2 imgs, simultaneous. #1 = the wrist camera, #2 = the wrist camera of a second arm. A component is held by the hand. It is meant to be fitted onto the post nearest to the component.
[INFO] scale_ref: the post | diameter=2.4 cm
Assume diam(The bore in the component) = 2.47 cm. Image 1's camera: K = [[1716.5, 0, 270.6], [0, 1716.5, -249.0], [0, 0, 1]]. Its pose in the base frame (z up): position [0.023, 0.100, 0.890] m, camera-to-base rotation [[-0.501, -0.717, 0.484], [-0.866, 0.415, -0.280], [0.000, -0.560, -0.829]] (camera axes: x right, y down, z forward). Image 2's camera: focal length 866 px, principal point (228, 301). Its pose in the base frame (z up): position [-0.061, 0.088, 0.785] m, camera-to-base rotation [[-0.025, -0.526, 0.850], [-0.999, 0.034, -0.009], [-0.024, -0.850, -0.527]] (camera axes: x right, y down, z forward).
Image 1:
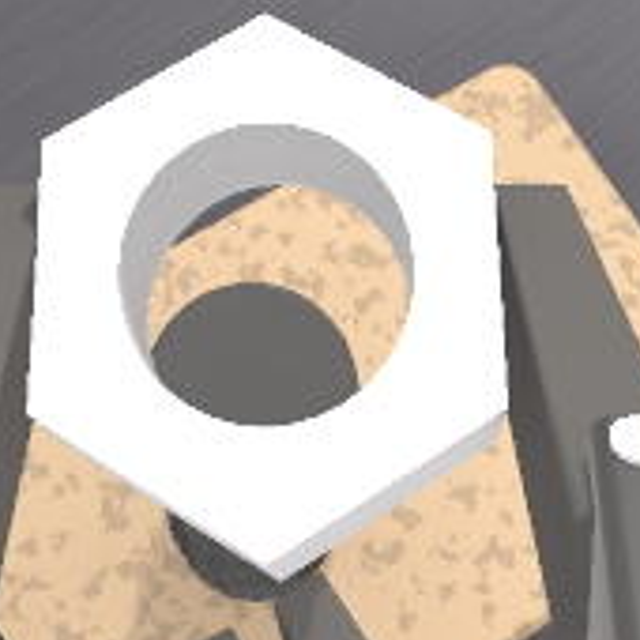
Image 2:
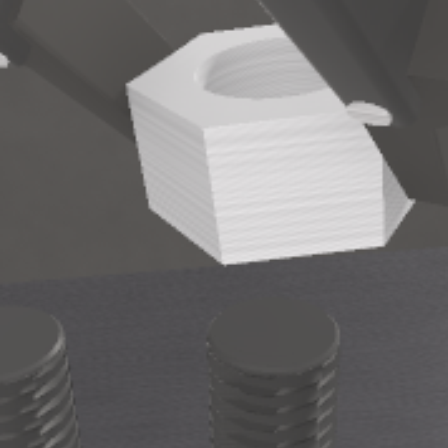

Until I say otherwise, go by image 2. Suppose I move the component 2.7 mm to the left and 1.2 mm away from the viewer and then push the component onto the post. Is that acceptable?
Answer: No. Tilt the component's tail end 5° to the right and 3° away from the viewer, pivoting on its lower end. Then make that move, and guide it straight on.
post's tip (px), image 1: (250, 389)
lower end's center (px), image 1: (279, 317)
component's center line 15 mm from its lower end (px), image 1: (269, 282)
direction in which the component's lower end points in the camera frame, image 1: [0.06, 0.49, 0.87]
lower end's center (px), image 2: (291, 192)
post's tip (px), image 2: (273, 329)
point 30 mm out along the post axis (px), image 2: (273, 168)
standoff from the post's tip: 26.5 mm
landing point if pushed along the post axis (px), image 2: (288, 334)
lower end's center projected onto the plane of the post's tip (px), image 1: (278, 388)
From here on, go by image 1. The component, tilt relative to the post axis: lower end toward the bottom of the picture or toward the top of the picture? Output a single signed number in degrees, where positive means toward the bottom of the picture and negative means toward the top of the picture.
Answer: -5
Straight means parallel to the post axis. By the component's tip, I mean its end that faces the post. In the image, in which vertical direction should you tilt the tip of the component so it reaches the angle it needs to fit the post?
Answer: Down
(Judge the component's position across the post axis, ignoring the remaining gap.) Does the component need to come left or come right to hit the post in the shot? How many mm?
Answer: Left, 2.9 mm
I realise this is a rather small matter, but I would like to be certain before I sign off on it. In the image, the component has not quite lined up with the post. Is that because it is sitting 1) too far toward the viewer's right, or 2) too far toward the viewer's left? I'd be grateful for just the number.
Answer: 1
